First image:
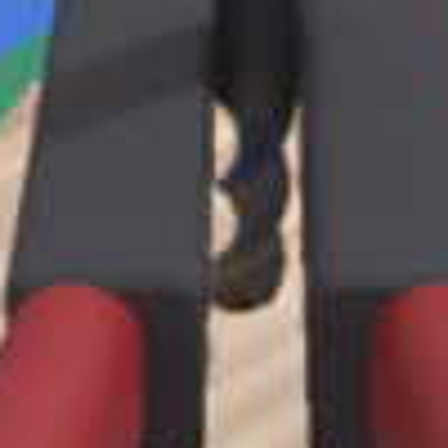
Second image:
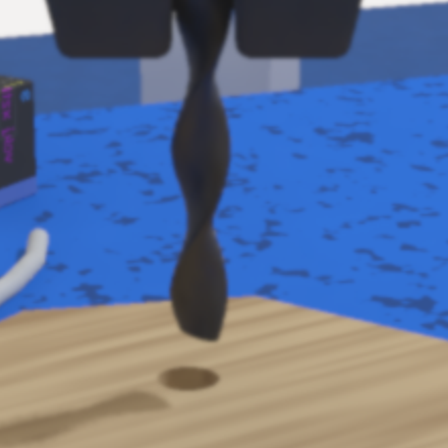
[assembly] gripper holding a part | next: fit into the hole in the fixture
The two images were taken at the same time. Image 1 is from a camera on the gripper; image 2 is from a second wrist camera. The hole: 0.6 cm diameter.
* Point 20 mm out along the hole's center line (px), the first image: x=235, y=168
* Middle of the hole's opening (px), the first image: x=238, y=279
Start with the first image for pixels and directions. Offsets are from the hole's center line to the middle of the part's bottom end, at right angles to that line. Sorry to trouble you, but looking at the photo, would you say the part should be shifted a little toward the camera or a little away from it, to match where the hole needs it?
away
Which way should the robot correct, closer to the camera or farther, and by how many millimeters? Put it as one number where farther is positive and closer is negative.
+2.3 mm
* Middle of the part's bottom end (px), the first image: x=249, y=278
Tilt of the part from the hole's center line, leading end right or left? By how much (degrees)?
Left, 1°
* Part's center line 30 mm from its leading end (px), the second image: x=202, y=10
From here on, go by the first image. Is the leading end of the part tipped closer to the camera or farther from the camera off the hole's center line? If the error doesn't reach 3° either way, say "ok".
ok
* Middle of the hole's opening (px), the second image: x=188, y=378
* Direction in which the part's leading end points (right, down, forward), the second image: [-0.01, 0.92, 0.40]
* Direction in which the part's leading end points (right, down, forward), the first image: [-0.01, 0.50, 0.86]
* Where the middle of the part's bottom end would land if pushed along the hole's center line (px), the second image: x=198, y=388
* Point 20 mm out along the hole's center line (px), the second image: x=187, y=175
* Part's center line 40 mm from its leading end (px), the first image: x=257, y=31
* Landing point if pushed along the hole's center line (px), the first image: x=250, y=306
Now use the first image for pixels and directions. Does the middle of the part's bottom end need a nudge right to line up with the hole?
No
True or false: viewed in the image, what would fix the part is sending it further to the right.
False
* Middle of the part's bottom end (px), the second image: x=198, y=332
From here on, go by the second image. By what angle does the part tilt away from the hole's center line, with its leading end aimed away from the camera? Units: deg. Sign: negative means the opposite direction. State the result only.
2
